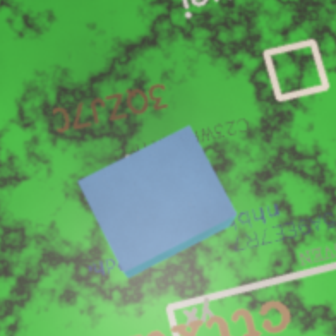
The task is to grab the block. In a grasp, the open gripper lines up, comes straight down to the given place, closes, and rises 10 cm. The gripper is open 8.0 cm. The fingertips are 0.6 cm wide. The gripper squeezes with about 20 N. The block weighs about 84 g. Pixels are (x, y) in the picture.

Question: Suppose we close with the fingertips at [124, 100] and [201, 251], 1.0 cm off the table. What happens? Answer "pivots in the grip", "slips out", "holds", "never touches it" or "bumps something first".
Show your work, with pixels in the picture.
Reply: Way in: clear.
The fingers overlap it by 3.1 cm from their tips.
Width at the pads: 4.3 cm
Once gripped, the pads press on it about 5° from head-on.
Weight: about 84 g
Center of mass: [157, 205], 0.9 cm horizontally from the middle of where it's gripped
The pads can hold that.
Answer: holds
